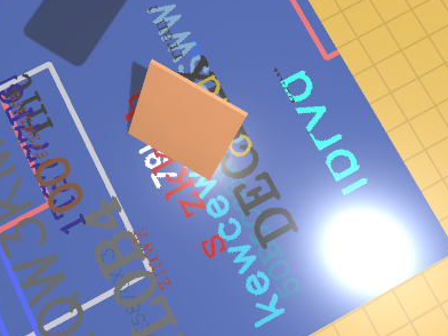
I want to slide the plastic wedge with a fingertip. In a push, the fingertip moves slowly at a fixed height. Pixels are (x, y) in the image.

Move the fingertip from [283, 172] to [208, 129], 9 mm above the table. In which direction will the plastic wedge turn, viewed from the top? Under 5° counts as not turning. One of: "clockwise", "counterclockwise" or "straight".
straight
